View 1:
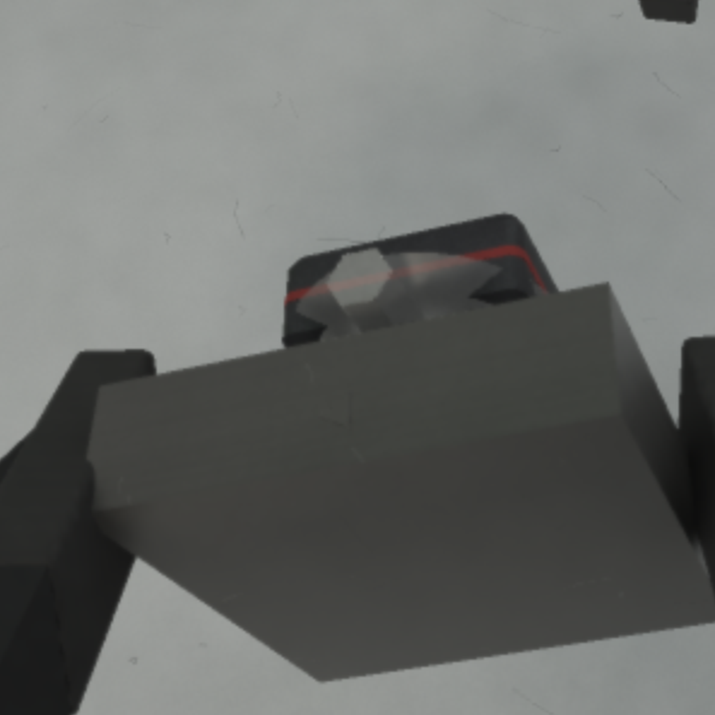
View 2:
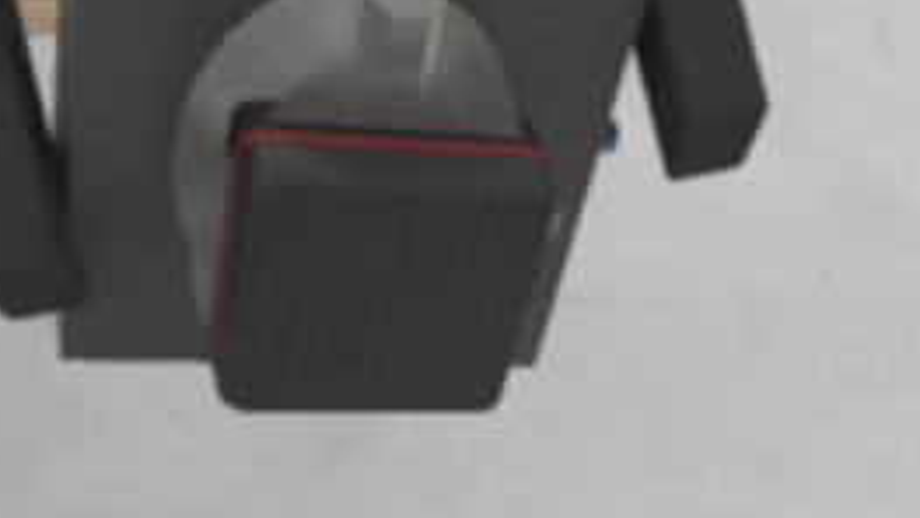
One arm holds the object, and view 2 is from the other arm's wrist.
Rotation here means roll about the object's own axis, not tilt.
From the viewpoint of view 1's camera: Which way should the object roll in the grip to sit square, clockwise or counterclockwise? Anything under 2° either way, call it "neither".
clockwise
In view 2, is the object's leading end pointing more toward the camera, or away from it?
toward
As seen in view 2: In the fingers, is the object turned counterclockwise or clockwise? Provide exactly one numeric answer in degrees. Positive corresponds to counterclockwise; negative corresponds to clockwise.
-18
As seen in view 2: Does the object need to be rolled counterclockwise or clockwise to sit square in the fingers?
counterclockwise
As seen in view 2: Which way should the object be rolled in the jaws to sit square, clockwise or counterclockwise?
counterclockwise
